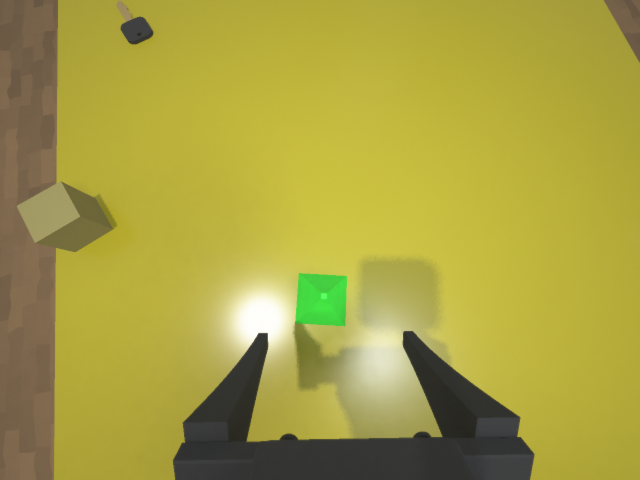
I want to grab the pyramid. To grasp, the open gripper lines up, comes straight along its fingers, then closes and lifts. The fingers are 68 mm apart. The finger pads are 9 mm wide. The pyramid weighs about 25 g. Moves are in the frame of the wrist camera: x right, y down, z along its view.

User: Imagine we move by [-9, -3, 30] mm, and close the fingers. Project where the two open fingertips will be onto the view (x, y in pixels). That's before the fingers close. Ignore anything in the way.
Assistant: [263, 316] and [374, 315]

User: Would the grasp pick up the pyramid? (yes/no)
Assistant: no

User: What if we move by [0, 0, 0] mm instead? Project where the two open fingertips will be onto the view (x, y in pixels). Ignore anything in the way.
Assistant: [268, 339] and [402, 337]

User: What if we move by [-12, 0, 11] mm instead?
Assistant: [250, 332] and [375, 331]

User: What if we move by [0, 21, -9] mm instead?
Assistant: [264, 390] and [408, 388]

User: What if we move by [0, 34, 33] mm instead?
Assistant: [277, 376] and [387, 374]
